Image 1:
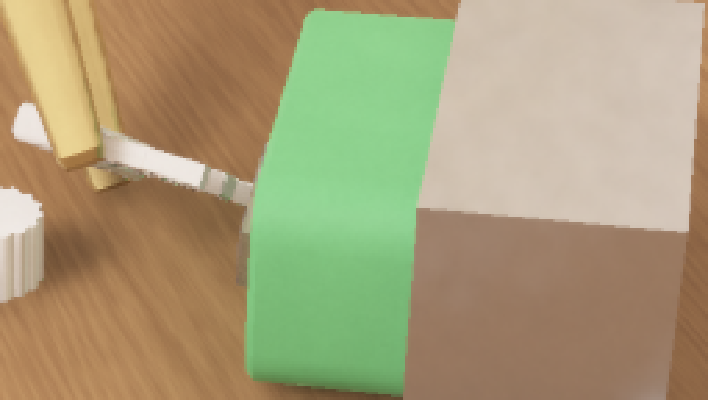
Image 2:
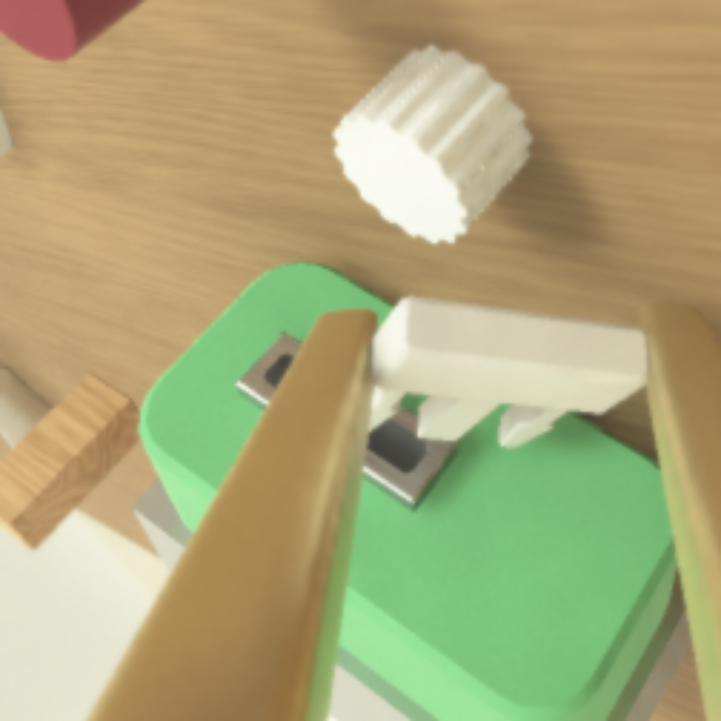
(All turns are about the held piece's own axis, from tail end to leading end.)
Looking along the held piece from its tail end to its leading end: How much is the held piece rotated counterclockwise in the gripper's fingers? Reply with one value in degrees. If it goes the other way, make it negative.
-2
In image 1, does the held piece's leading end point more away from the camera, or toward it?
Toward
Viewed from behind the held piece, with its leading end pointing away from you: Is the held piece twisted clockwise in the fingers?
Yes
